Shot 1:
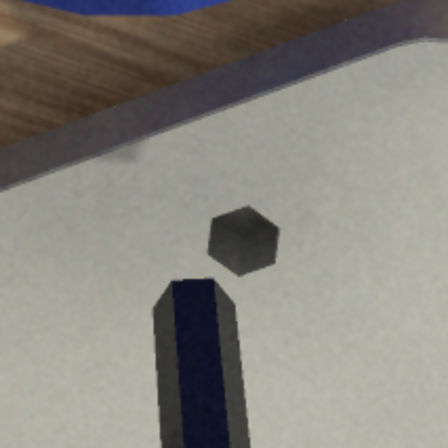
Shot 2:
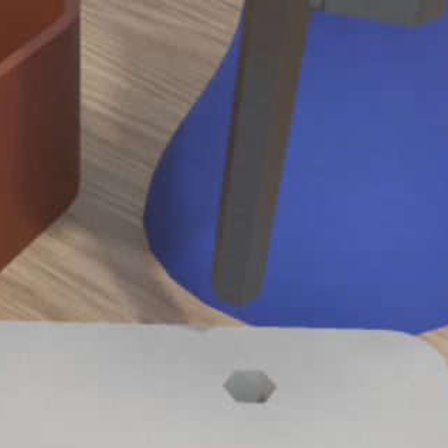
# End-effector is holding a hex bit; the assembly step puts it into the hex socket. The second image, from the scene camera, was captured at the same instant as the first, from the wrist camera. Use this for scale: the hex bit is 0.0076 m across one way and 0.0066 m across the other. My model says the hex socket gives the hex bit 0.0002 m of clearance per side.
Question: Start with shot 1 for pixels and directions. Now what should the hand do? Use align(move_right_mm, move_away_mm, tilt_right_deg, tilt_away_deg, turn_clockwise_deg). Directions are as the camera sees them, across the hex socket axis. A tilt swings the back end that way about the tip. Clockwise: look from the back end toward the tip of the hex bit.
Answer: align(4.0, 0.8, -8, -13, -22)
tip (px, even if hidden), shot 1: (193, 303)
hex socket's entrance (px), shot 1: (243, 241)
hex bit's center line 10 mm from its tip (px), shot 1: (199, 377)
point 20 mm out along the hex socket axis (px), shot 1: (233, 336)
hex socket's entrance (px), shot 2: (249, 386)
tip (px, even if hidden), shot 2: (235, 287)
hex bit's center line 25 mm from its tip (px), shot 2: (253, 168)
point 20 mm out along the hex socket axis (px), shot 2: (260, 277)
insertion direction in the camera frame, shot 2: [-0.07, 0.82, 0.57]
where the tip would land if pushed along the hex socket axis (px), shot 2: (227, 373)
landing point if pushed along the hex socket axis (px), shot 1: (204, 229)
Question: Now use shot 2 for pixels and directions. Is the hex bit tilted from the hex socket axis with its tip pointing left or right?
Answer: left
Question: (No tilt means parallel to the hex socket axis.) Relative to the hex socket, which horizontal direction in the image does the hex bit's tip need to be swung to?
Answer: Right
